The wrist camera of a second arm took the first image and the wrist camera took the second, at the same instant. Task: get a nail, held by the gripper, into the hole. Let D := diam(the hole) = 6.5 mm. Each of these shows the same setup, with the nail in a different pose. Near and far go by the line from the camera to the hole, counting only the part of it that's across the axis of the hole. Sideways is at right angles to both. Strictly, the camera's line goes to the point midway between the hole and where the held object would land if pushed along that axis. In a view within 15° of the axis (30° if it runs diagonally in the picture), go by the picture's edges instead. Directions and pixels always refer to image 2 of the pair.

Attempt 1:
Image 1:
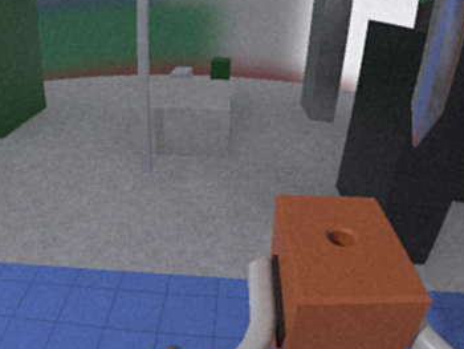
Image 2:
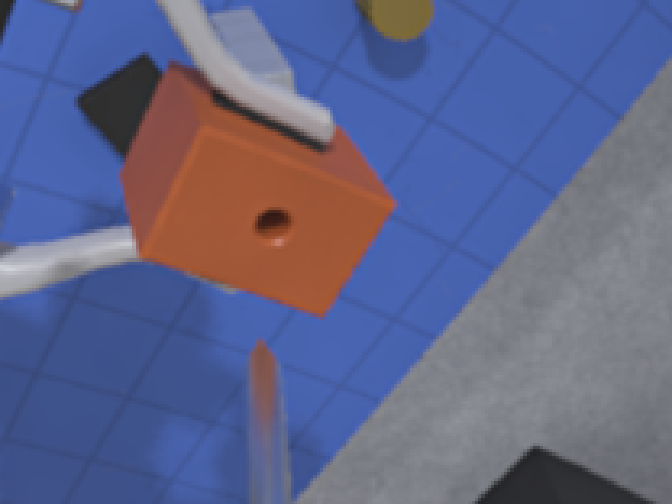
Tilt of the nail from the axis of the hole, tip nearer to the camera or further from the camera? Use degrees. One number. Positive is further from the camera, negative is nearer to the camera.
+10.9

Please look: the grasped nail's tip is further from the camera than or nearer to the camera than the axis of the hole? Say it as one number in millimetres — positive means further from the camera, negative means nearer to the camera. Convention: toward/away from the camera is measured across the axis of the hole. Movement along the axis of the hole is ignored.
+3.9
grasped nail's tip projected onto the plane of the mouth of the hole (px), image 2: [231, 262]

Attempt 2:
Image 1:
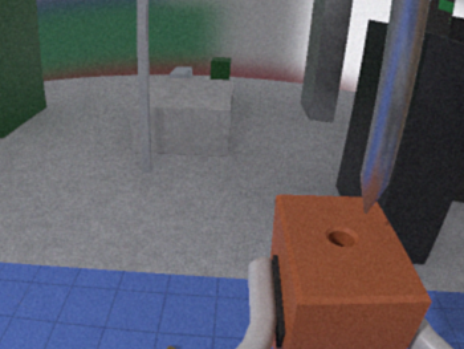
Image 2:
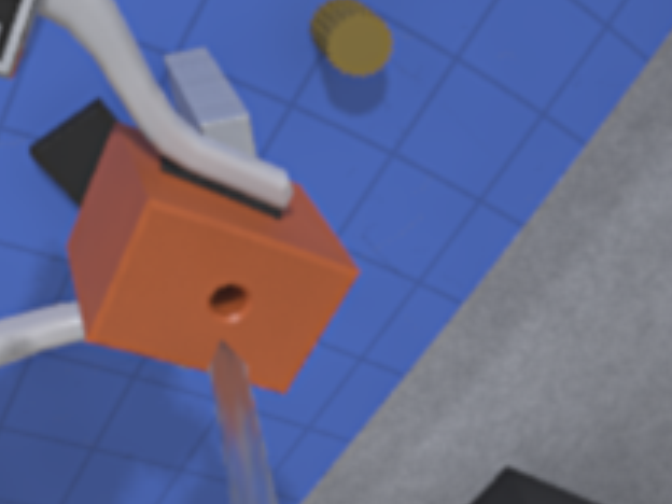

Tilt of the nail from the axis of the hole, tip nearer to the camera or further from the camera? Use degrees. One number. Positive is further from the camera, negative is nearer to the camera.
+7.9

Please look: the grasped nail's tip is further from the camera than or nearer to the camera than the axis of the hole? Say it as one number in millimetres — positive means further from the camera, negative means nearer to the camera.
+1.1
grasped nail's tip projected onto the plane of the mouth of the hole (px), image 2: [211, 315]

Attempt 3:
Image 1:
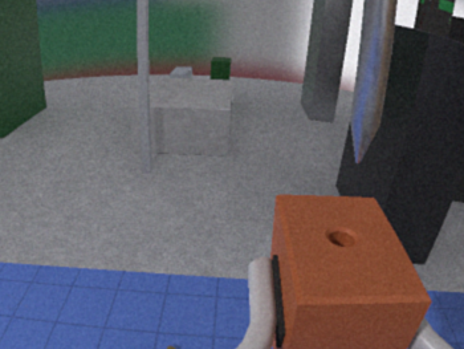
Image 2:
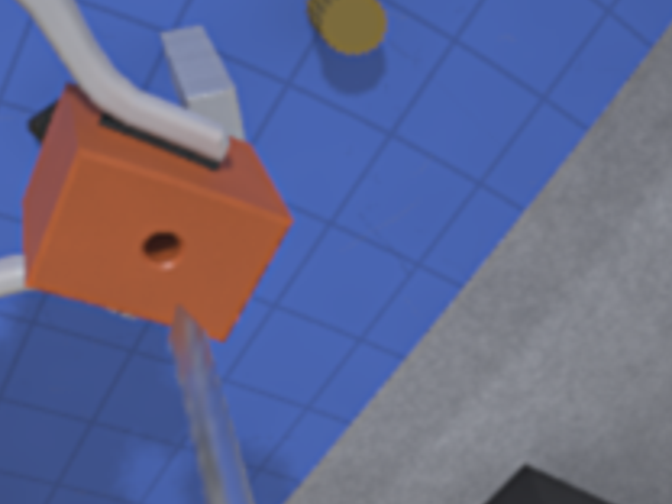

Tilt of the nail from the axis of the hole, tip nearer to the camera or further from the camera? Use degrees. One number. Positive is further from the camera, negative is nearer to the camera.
0.0

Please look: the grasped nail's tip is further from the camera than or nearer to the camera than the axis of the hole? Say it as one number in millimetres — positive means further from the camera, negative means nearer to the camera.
0.0
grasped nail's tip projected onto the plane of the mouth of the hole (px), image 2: [163, 250]

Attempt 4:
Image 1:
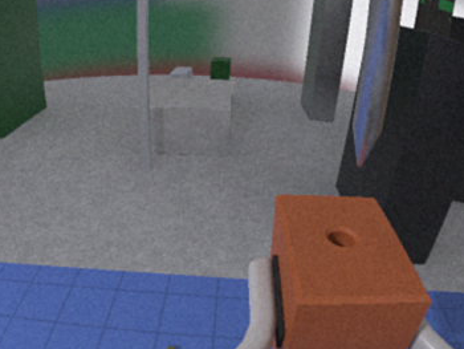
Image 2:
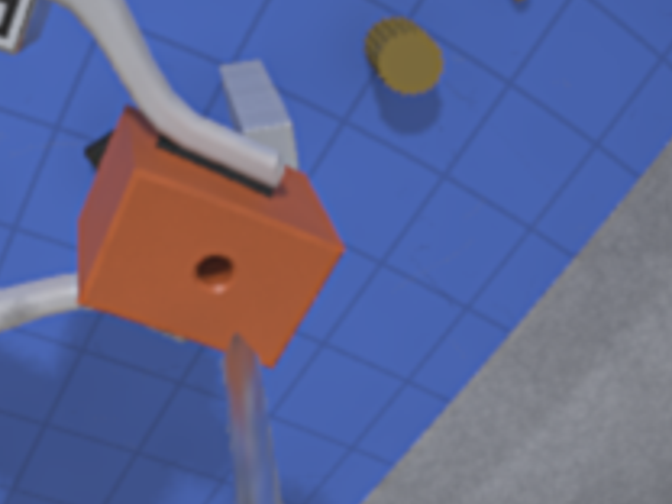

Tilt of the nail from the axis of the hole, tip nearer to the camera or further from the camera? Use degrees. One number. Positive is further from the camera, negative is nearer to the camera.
+3.3

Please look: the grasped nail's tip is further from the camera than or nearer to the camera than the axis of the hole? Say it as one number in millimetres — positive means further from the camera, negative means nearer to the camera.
+2.5
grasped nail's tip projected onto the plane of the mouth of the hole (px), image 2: [223, 283]

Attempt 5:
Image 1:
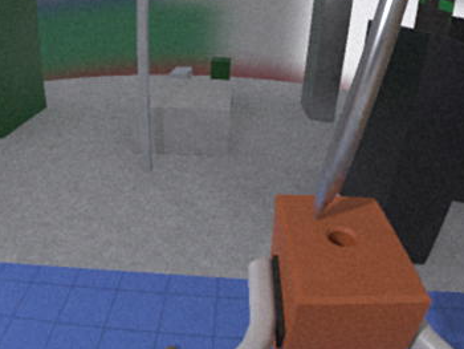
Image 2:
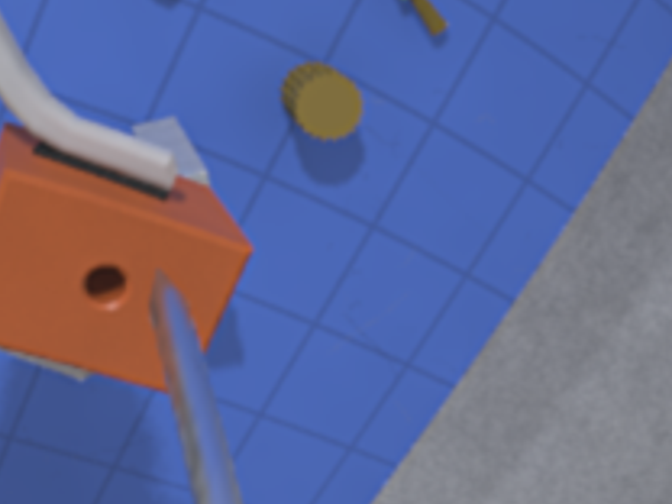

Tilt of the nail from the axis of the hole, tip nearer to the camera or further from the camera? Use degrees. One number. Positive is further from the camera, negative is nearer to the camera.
-15.6

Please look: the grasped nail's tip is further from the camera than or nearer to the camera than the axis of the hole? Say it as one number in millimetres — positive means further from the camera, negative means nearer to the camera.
-0.2
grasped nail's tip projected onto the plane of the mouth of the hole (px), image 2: [158, 269]

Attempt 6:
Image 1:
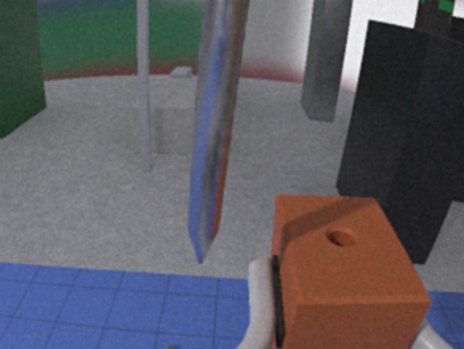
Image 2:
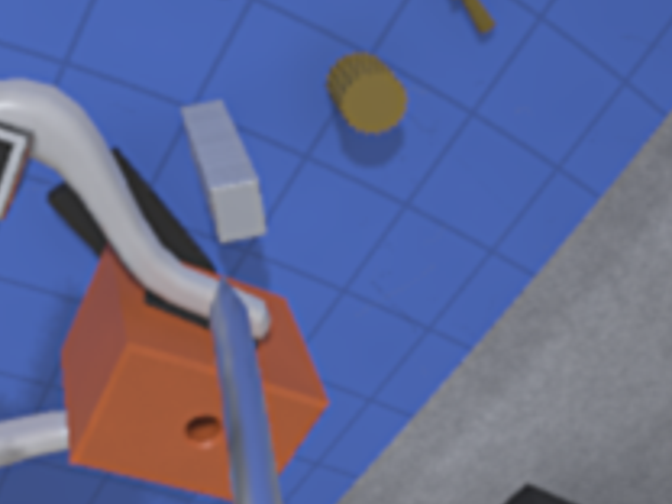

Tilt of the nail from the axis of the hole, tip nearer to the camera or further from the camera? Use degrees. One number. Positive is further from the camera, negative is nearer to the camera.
-3.8

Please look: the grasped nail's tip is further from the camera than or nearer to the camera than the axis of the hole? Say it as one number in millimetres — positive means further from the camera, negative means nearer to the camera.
-32.3
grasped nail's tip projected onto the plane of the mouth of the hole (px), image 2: [220, 271]
